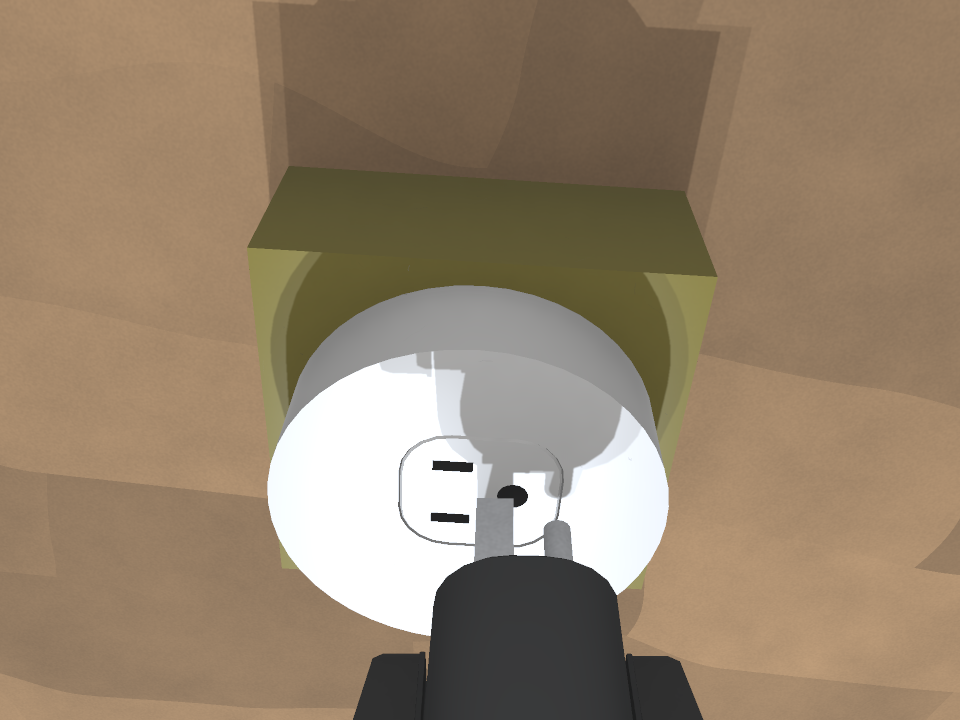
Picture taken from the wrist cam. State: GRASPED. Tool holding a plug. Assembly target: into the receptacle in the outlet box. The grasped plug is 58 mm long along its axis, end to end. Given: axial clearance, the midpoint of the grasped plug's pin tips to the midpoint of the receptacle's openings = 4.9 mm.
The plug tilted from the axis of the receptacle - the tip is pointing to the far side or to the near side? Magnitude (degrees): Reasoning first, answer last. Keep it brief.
If it were straight, the plug would be seen about 46° from end-on
It's seen about 45° from end-on
Its rear end leans 46 - 45 = 1° to the near side, so its tip points to the far side
Final answer: far side, 1°
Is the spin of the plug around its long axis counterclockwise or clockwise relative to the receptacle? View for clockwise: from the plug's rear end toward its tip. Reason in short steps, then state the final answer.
Across its tip, its midline runs from (477, 525) to (569, 527)
Matched to the receptacle, that would run from (477, 524) to (569, 529)
So it's rolled about 3° counterclockwise
Final answer: counterclockwise
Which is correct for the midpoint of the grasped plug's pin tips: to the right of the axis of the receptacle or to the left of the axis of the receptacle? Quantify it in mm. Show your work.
Tip at (523, 526), receptacle at (479, 494)
Gap along the axis ≈ 4.9 mm
Pushed straight in, it lands at (523, 507)
Its miss has a component of 43.4 px right
Scale that way ≈ 5.56 px/mm
Offset = 43.4 / 5.56 = 7.8 mm
Final answer: right, 7.8 mm
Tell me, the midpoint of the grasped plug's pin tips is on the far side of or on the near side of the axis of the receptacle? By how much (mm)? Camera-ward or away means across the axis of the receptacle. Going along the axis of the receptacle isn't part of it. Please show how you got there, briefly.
Tip at (523, 526), receptacle at (479, 494)
Gap along the axis ≈ 4.9 mm
Pushed straight in, it lands at (523, 507)
Its miss has a component of 12.2 px to the far side
Scale that way ≈ 4.02 px/mm
Offset = 12.2 / 4.02 = 3.0 mm
Final answer: far side, 3.0 mm
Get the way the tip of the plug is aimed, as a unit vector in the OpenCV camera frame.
[0.03, -0.57, 0.82]
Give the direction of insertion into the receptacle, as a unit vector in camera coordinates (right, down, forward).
[0.03, -0.58, 0.82]
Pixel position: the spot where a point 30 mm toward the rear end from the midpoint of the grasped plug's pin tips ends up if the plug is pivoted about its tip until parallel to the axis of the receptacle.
(526, 674)
